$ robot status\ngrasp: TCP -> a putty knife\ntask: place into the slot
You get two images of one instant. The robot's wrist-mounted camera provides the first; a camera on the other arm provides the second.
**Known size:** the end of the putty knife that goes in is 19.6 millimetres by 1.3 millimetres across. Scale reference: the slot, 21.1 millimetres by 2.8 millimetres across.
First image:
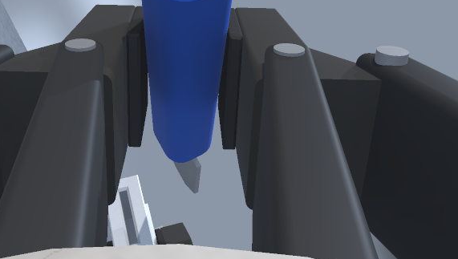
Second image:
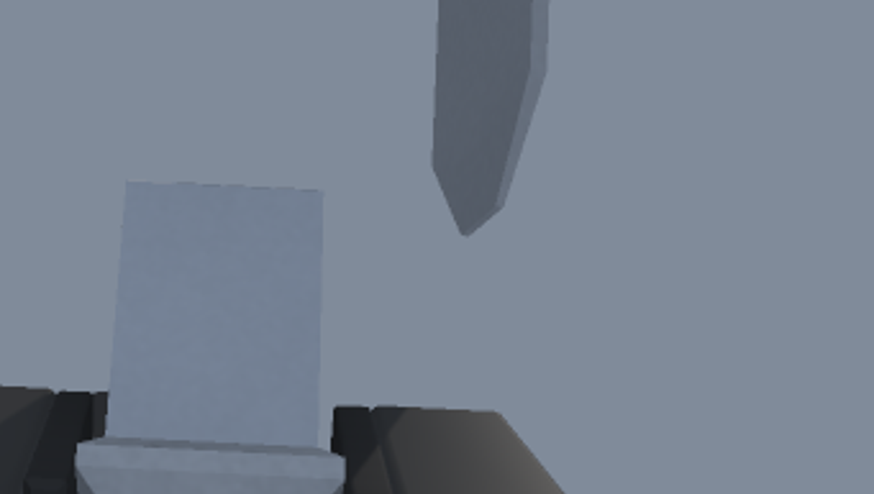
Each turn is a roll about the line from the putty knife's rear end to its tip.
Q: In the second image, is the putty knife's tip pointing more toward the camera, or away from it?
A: toward

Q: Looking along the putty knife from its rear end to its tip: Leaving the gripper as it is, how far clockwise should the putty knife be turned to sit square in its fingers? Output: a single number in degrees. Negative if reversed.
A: 29

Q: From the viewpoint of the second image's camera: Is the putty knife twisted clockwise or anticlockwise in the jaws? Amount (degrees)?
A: clockwise, 29°

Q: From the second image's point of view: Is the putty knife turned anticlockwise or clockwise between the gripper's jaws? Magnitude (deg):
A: clockwise, 29°

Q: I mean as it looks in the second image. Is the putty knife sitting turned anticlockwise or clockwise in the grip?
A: clockwise

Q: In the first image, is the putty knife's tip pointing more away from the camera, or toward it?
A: away
